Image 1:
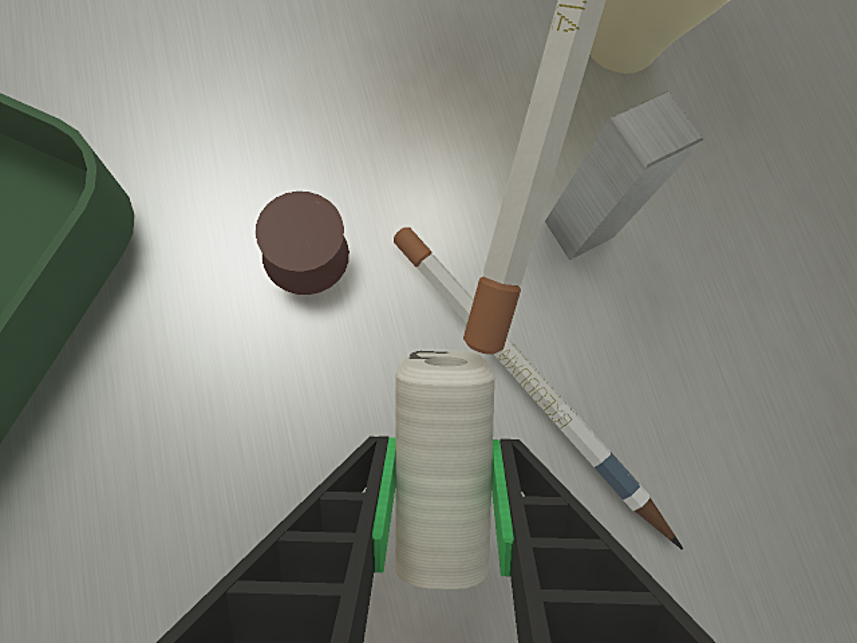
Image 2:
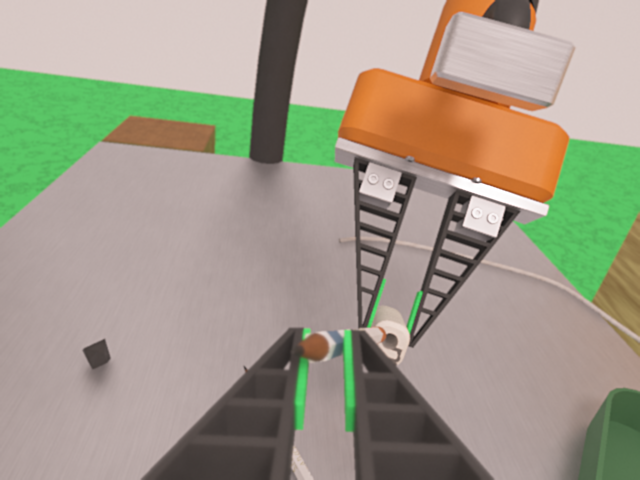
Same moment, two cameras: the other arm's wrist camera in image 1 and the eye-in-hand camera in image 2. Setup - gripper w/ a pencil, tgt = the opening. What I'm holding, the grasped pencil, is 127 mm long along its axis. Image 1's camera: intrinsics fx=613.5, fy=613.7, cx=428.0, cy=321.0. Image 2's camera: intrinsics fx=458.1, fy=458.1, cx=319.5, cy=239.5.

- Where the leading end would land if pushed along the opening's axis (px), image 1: [481, 364]
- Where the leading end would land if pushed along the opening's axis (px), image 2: [378, 333]
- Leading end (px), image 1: [481, 348]
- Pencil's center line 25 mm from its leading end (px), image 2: [370, 336]
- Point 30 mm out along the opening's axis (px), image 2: [395, 362]
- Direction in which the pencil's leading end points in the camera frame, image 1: [-0.23, 0.92, 0.31]

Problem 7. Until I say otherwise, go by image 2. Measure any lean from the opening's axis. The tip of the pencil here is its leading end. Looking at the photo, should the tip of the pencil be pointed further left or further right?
It should be pointed further left.

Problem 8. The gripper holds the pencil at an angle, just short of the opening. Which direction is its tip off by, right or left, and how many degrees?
Right, 7 degrees
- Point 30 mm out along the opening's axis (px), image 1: [448, 188]
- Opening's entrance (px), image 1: [445, 361]

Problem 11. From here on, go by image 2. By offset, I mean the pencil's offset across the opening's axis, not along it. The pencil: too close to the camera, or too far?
Too close

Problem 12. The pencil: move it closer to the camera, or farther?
Farther
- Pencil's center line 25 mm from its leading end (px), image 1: [522, 206]
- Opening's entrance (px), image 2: [389, 341]

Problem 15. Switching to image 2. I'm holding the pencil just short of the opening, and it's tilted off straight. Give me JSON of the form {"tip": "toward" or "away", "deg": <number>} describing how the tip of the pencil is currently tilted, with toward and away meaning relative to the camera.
{"tip": "away", "deg": 14}

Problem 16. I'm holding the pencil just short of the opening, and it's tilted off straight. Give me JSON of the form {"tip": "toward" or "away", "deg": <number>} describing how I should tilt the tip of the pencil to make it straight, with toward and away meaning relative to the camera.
{"tip": "toward", "deg": 14}
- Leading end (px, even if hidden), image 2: [378, 334]
